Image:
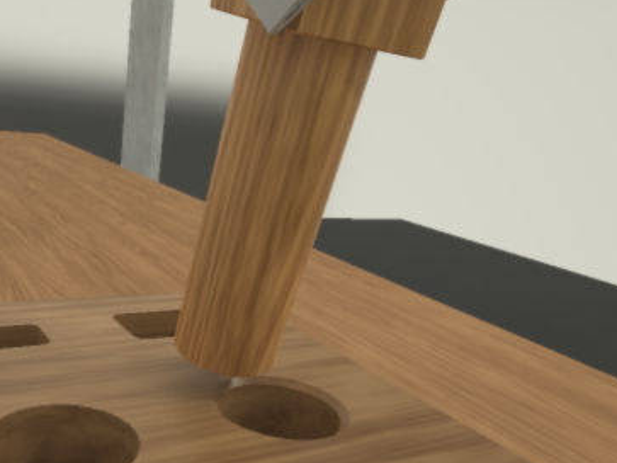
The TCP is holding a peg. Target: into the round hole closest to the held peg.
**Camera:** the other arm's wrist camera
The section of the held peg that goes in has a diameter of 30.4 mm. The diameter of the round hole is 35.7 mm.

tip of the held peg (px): (223, 349)
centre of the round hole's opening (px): (279, 404)
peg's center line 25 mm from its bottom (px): (245, 272)
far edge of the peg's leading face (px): (230, 327)
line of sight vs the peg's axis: 62°
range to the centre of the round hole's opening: 18.7 cm
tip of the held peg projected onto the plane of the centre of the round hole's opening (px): (219, 379)

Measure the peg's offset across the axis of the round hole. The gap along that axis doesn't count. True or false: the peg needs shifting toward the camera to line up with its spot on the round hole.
True

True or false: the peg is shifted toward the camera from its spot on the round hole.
False

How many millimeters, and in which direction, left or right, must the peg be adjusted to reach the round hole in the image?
19 mm, right

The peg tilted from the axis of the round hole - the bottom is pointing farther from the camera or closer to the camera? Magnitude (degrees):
6° farther

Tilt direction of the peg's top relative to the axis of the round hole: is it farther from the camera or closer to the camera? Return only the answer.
closer
